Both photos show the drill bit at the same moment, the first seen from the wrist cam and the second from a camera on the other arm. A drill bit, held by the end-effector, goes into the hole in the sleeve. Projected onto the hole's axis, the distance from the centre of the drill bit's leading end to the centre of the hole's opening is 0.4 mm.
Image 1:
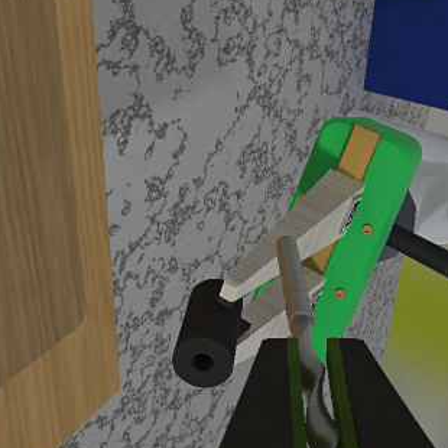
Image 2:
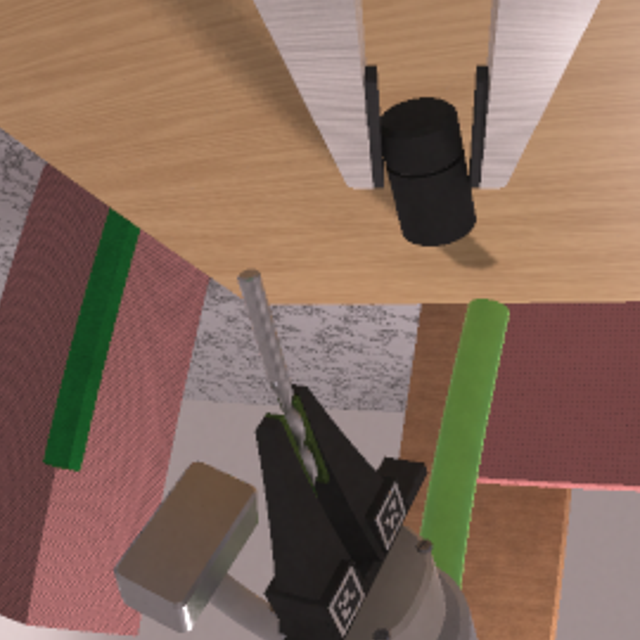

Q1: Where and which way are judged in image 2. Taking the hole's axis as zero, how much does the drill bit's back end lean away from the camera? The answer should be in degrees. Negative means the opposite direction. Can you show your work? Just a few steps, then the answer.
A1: Leading end at (248, 273)
50 mm back along its center line: (298, 442)
If it were straight, that would be at (308, 424)
The difference has a component of 15.3 px toward the camera
At about 2.76 px/mm, that's 15.3 / 2.76 = 5.5 mm
Its back end leans asin(5.5 / 50) = 6° that way, so its leading end points away from the camera
=> -6
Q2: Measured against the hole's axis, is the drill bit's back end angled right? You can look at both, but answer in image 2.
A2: no
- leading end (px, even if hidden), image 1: (285, 243)
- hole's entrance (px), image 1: (202, 363)
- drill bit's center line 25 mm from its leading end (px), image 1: (298, 309)
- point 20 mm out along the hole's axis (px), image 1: (188, 425)
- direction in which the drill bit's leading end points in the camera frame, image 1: [-0.06, -0.32, 0.94]
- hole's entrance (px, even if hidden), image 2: (438, 223)
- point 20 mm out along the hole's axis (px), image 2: (453, 293)
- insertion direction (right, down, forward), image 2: [-0.18, -0.77, -0.61]
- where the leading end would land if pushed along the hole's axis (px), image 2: (247, 272)
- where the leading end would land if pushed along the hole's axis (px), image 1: (285, 242)
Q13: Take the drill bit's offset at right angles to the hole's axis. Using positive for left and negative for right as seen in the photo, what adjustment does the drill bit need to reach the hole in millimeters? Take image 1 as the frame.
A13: +16.4 mm
